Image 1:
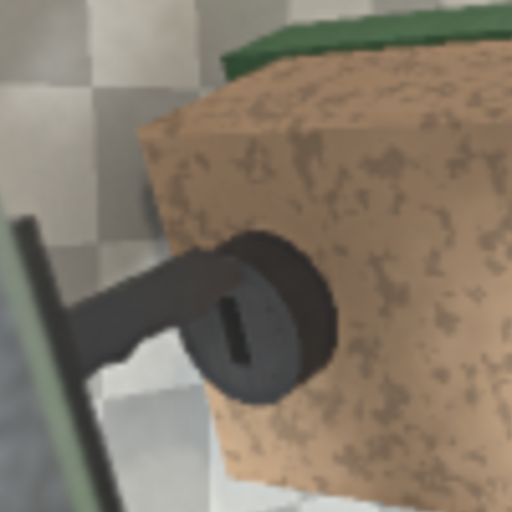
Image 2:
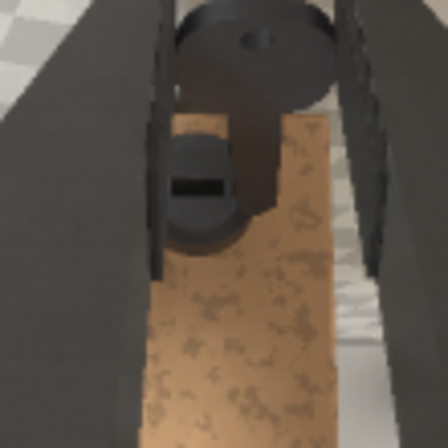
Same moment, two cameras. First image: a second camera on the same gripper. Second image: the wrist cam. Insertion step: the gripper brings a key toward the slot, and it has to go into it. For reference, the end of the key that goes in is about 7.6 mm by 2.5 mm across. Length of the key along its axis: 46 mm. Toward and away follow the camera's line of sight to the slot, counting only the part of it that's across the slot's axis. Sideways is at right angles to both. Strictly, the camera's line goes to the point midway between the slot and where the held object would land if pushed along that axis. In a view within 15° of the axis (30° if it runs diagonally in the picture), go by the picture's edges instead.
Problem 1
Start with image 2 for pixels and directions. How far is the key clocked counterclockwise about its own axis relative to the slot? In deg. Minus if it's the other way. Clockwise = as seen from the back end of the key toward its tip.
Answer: 0

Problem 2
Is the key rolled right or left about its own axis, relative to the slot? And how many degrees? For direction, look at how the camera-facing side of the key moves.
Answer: 0 deg

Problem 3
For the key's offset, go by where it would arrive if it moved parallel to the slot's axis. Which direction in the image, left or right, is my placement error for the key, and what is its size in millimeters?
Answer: Right, 8 mm

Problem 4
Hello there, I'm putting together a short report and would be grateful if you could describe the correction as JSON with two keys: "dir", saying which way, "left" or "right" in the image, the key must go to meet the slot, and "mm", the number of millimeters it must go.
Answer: {"dir": "left", "mm": 8}

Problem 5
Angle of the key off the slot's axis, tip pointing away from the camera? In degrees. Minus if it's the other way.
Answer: -14

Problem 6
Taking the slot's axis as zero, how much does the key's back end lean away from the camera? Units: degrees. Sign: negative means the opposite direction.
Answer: 14

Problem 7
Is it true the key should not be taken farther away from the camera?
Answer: No

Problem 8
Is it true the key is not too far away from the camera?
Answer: Yes

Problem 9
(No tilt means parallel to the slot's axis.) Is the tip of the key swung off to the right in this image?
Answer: Yes.
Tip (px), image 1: (234, 270)
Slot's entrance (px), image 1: (234, 331)
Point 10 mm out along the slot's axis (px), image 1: (174, 369)
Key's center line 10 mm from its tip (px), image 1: (158, 307)
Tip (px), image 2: (250, 209)
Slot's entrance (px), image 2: (197, 187)
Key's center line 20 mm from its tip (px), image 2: (253, 134)
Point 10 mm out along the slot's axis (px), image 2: (197, 167)
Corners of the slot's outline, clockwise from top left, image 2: (170, 177), (223, 178), (223, 197), (170, 196)
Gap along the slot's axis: 2 mm
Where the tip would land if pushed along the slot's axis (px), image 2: (249, 212)
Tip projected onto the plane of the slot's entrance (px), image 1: (243, 264)
